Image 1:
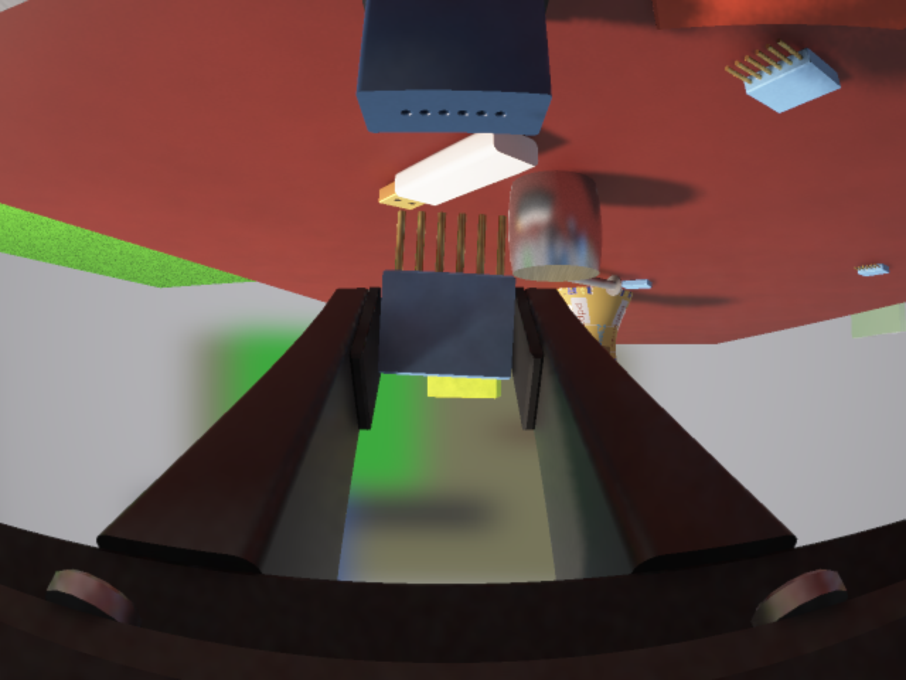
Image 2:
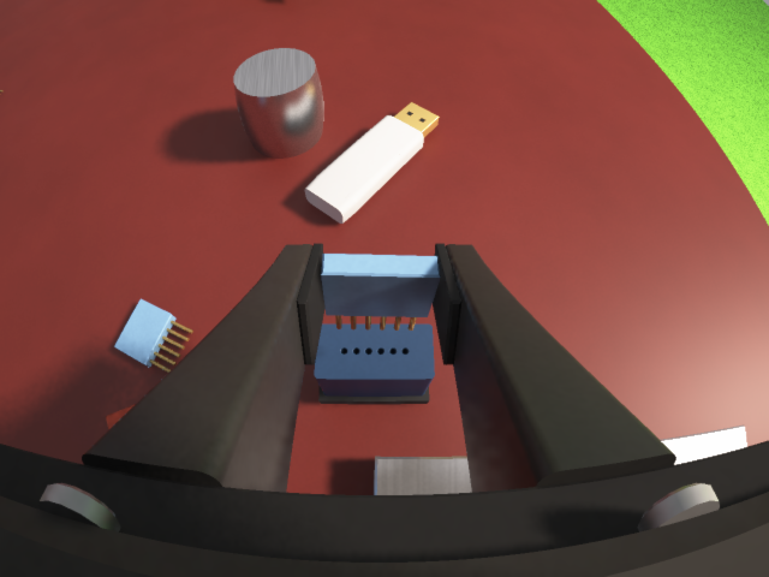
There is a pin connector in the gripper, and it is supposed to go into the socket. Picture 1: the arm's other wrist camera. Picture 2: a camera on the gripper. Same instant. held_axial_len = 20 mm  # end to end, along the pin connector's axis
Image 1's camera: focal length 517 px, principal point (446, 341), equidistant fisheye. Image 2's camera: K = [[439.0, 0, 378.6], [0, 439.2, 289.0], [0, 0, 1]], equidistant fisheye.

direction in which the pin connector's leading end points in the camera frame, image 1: [0.05, -1.00, -0.03]
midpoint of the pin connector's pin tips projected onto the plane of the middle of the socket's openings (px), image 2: (374, 351)
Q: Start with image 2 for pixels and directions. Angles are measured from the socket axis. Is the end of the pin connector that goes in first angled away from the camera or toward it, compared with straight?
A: toward
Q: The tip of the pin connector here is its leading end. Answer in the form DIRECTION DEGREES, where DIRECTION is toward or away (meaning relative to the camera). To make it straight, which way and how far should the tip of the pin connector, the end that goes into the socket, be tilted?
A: away 5
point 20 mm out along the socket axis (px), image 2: (375, 316)
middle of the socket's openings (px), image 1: (453, 113)
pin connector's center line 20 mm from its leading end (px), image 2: (381, 265)
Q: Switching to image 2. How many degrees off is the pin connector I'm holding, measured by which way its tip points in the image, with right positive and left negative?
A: -2°
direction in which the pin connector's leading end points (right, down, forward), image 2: [-0.05, 0.50, 0.87]
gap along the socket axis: 15 mm
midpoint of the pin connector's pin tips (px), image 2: (375, 327)
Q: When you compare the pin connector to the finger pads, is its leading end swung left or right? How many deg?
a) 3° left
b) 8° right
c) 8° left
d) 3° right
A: a
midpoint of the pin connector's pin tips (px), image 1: (452, 213)
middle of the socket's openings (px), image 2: (374, 351)
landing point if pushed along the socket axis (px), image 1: (453, 112)
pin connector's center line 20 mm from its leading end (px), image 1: (444, 372)
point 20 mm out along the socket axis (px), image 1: (451, 255)
